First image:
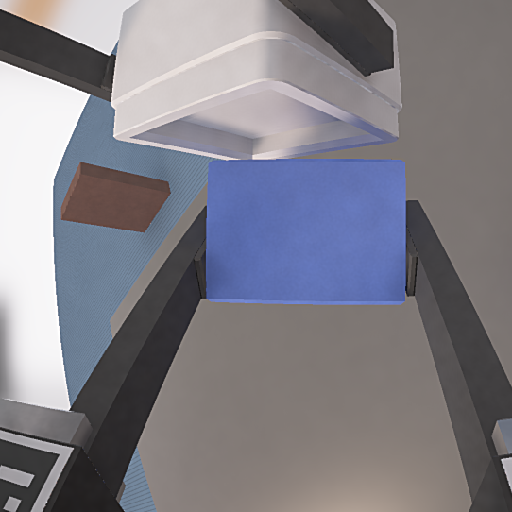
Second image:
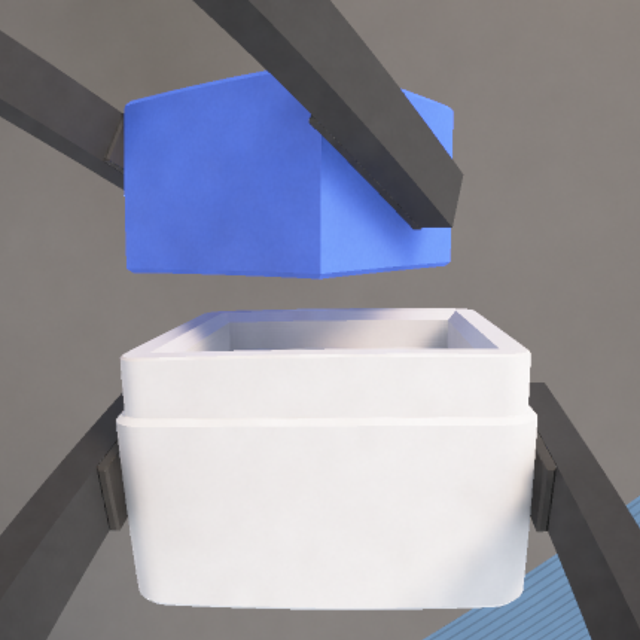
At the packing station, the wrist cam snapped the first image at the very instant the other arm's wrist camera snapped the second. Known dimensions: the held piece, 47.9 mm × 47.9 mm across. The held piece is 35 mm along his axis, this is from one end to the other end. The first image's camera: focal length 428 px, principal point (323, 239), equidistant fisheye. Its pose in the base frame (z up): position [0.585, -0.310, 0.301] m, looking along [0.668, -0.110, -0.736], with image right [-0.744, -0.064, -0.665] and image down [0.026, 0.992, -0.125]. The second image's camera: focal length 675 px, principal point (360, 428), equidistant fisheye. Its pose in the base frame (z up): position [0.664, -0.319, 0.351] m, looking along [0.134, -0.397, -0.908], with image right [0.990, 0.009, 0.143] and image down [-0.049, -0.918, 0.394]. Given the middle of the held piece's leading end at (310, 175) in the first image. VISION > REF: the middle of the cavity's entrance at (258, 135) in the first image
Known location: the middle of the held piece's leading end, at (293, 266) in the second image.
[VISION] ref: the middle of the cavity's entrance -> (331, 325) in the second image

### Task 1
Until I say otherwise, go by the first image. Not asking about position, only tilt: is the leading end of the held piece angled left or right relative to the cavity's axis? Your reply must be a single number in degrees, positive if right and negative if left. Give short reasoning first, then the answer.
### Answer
Leading end at (310, 175)
30 mm back along its center line: (310, 277)
If it were straight, that would be at (312, 277)
The difference has a component of 2.8 px left
At about 3.43 px/mm, that's 2.8 / 3.43 = 0.8 mm
Its tail end leans asin(0.8 / 30) = 2° that way, so its leading end points right
Answer: +2

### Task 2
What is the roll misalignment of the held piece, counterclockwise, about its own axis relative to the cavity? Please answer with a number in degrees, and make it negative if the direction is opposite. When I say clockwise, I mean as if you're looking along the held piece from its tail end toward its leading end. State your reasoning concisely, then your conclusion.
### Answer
Across its leading end, its midline runs from (234, 175) to (389, 175)
Matched to the cavity, that would run from (252, 181) to (382, 167)
So it's rolled about 31° clockwise
Answer: -31

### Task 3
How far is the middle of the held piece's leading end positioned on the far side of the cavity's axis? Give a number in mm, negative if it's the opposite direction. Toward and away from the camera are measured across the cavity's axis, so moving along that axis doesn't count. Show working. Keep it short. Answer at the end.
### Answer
The first image: leading end at (310, 175), cavity at (258, 135)
The second image: leading end at (293, 266), cavity at (331, 325)
Let g be the gap along the axis, d the offset away from the first image's camera, and s the offset to the right in the first image
s ≈ 15.1 mm
In the first image it looks 11.5 mm out along the axis: 0.97 g + 0.26 d - 0.02 s = 11.5
In the second image it looks -7.6 mm across the axis (right is positive): 0.66 d - 0.75 s = -7.6
Solving: g = 10.7 mm, d = 5.6 mm
Answer: +5.6

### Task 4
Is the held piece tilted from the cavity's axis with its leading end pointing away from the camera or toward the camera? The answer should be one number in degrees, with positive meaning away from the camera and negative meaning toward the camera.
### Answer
0

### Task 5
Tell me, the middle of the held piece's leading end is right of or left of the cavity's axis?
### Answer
Right
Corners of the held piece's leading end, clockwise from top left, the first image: (213, 160), (400, 159), (380, 187), (249, 186)
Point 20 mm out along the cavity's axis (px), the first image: (258, 205)
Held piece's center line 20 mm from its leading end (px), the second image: (293, 169)
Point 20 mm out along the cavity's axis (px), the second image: (329, 218)
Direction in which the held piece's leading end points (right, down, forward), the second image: [-0.01, 0.95, 0.30]
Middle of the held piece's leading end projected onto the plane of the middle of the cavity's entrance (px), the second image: (294, 317)
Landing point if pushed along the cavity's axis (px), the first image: (310, 140)
